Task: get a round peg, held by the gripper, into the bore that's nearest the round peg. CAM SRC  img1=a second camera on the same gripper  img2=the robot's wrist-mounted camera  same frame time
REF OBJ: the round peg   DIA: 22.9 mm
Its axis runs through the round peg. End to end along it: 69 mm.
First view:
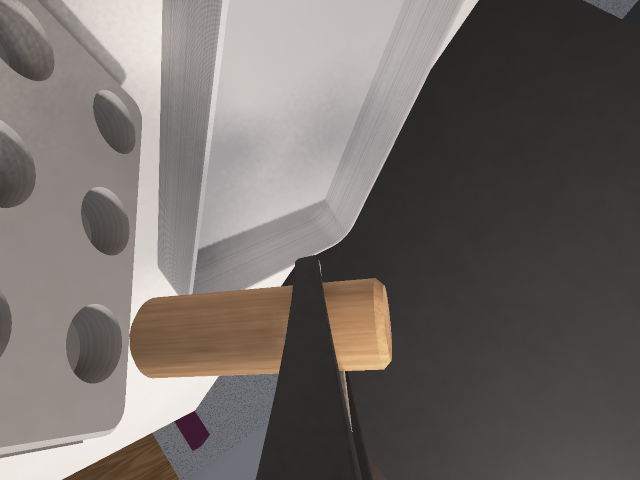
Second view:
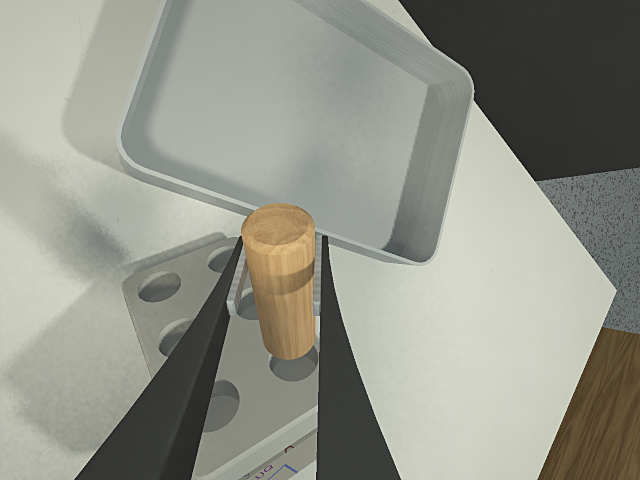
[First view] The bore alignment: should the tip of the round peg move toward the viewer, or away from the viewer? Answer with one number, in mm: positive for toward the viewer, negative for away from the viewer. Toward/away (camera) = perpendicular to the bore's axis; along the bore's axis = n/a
-1.7
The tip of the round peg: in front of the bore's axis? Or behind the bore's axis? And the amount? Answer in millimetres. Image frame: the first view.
in front, 1.7 mm
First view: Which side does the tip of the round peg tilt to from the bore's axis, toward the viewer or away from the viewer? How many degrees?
away, 3.2 degrees
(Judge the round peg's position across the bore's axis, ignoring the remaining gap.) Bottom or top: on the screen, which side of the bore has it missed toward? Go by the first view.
bottom
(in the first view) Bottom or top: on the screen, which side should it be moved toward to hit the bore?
top
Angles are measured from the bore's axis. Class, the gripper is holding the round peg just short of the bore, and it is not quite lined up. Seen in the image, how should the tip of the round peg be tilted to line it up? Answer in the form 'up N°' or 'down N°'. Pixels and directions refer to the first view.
down 3.9°
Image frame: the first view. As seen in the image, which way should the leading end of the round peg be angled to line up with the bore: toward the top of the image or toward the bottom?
bottom
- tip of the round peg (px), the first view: (151, 337)
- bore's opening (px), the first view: (96, 342)
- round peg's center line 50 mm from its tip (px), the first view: (317, 326)
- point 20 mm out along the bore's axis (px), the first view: (156, 334)
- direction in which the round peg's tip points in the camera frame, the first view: [-0.97, 0.11, 0.22]
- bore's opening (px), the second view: (293, 358)
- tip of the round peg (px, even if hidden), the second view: (289, 337)
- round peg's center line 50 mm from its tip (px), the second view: (281, 262)
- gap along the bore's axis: 19.4 mm
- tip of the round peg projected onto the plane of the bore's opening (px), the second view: (291, 361)
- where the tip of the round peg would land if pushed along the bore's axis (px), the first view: (92, 345)
